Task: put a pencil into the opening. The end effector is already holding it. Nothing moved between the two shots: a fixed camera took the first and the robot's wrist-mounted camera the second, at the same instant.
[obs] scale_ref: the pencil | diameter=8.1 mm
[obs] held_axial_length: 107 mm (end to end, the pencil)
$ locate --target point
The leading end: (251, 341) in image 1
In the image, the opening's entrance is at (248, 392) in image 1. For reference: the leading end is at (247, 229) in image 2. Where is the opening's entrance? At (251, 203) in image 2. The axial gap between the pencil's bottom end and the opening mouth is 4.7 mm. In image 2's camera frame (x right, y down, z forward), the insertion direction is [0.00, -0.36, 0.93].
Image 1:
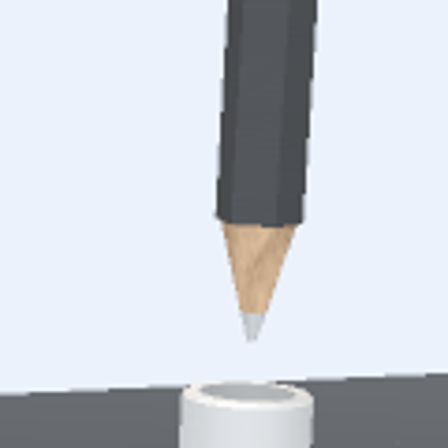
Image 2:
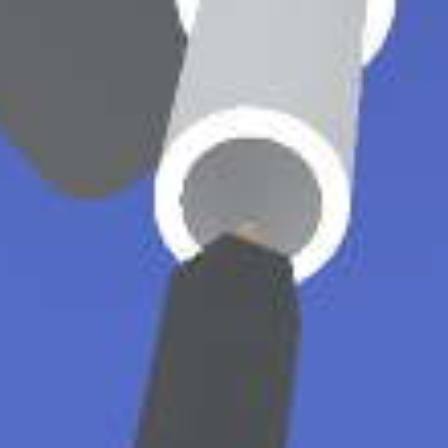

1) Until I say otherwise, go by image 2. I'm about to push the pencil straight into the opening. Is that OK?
Yes. It's lined up and straight, so push it straight in.
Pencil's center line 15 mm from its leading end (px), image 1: (261, 175)
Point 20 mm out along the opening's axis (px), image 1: (261, 172)
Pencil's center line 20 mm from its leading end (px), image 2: (226, 357)
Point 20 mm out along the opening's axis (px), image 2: (231, 326)
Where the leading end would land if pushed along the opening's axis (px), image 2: (251, 202)
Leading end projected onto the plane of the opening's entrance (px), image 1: (248, 392)
